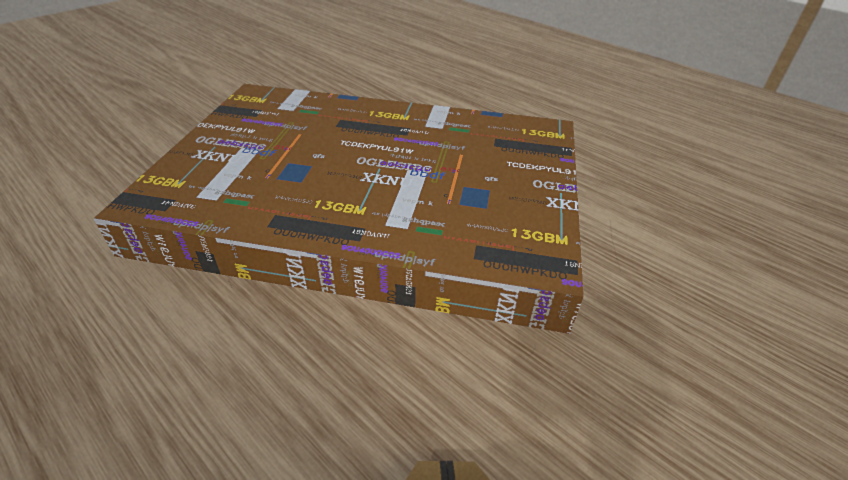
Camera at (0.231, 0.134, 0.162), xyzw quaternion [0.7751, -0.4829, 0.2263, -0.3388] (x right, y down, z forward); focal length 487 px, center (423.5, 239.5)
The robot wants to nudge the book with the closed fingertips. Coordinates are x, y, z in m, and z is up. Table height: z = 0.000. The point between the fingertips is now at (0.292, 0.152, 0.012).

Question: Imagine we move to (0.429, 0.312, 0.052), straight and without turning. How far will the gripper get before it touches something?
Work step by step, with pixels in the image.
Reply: Path of the gripper's tip: (445, 472) to (279, 73)
Height above the table: 0.012 m to 0.052 m
Nothing is in the way.
Answer: All the way

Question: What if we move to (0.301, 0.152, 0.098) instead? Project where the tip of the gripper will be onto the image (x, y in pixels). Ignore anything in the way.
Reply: (487, 243)

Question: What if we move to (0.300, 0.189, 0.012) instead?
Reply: (354, 400)

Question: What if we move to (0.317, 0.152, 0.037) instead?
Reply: (483, 361)

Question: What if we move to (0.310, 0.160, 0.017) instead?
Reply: (446, 404)
